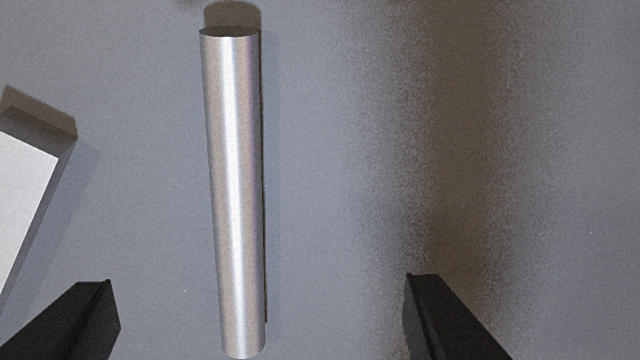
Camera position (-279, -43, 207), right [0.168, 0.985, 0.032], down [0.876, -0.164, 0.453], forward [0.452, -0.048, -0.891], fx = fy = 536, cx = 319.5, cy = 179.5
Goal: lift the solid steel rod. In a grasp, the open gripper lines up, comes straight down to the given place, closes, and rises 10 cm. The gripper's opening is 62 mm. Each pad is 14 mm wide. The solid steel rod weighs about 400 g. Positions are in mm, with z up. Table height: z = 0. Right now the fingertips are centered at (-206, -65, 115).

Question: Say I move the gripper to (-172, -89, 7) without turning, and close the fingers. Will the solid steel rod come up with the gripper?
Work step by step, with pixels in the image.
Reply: Open fingertips: (165, 207) and (311, 204)
Their height above the table: 7 mm
Way in: clear.
The fingers overlap it by 14 mm from their tips.
Width at the pads: 20 mm
Once gripped, the pads press on it head-on.
Weight: about 400 g
Center of mass: (237, 209), 0 mm horizontally from the middle of where it's gripped
The pads can hold that.
Answer: Yes

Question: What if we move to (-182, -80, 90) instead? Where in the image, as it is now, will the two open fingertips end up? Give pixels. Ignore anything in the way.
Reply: (120, 322) and (343, 316)

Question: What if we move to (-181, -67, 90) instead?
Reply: (169, 315) and (391, 310)

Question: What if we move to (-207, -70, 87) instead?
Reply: (129, 234) and (366, 229)

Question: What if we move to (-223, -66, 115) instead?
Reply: (83, 239) and (390, 233)

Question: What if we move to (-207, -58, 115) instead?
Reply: (146, 294) and (435, 287)
